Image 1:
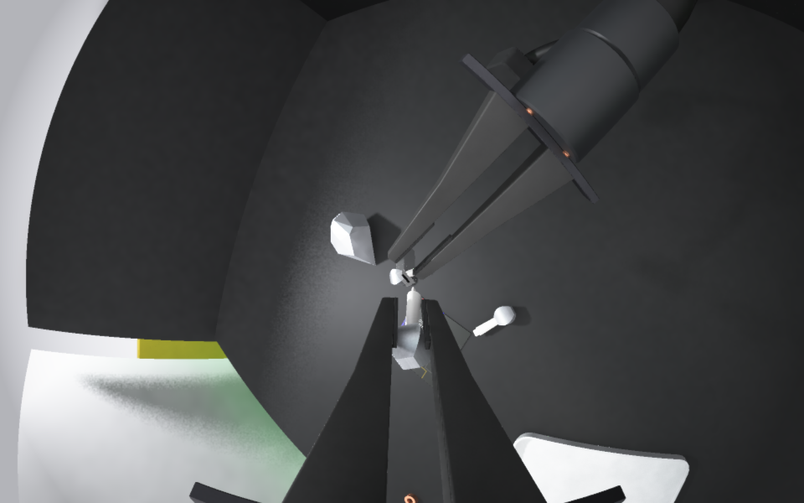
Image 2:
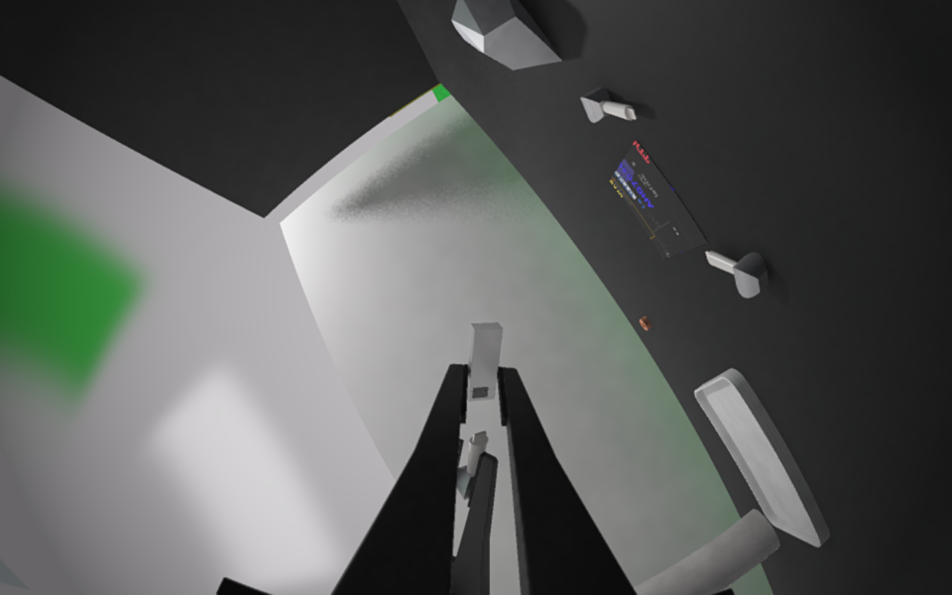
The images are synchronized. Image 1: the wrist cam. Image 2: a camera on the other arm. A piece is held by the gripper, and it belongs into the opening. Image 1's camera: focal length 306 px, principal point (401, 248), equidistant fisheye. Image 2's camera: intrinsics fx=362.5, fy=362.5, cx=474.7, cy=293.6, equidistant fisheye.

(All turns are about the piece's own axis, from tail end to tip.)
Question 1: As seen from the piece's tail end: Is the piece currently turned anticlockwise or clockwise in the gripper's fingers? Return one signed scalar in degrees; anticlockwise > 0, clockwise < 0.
26

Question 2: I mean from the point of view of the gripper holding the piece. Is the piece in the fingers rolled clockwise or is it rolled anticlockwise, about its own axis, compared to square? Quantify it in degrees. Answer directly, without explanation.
anticlockwise, 26°

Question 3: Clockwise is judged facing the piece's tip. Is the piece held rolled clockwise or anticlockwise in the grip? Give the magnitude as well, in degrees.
clockwise, 26°

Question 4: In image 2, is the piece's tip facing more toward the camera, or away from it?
toward

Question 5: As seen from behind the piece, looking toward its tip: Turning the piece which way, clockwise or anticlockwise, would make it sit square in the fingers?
clockwise
